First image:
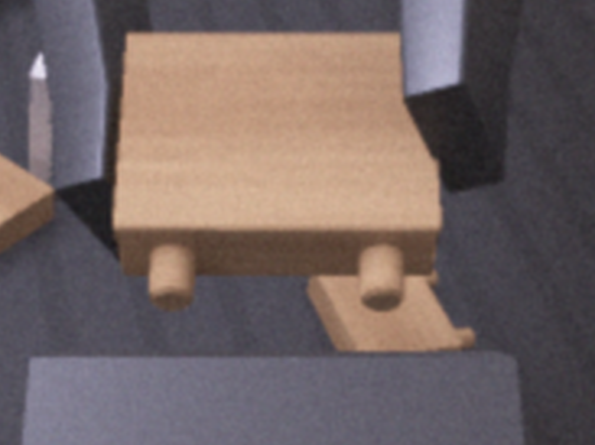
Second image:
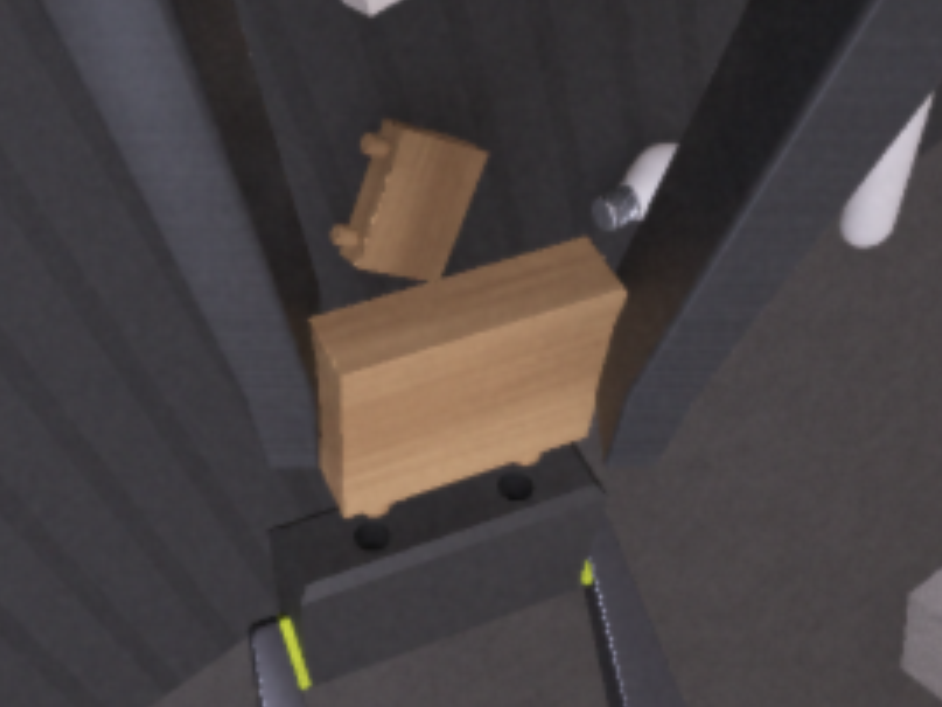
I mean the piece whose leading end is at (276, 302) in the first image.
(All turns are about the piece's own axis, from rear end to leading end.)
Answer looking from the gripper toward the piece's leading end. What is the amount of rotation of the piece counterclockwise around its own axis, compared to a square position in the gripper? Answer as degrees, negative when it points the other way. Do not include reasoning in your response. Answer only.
+22

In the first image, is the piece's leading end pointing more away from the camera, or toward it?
toward

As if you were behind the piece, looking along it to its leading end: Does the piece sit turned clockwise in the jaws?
no

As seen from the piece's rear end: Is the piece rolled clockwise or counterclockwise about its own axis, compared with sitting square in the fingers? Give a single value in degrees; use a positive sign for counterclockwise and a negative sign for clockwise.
+22
